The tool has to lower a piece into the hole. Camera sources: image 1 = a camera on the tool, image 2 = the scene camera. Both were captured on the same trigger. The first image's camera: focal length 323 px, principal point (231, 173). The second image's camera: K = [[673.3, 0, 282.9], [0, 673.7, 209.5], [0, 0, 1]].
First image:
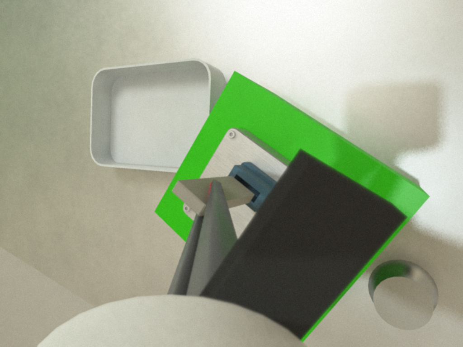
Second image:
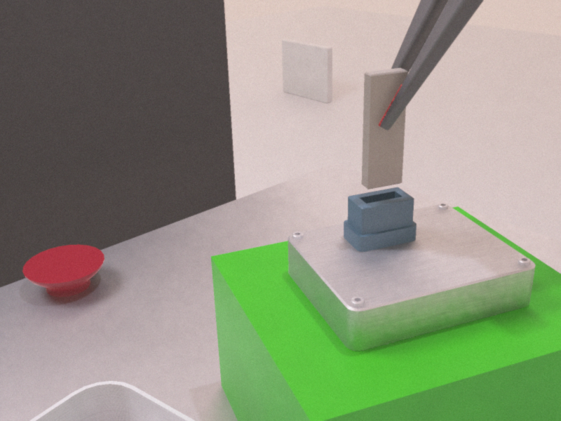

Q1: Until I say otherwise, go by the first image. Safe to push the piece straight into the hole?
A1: Yes. It's lined up and straight, so push it straight in.
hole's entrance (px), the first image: (244, 188)
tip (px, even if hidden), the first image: (240, 189)
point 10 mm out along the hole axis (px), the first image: (238, 189)
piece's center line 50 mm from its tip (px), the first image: (197, 196)
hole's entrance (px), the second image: (380, 197)
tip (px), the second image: (381, 184)
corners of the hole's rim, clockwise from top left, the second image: (359, 197), (394, 191), (402, 196), (366, 203)
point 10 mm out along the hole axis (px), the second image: (381, 179)
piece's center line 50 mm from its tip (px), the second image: (385, 87)
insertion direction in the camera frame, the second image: [0.03, 0.91, 0.42]
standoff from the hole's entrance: 6.9 mm
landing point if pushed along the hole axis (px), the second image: (381, 197)
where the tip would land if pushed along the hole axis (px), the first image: (245, 188)
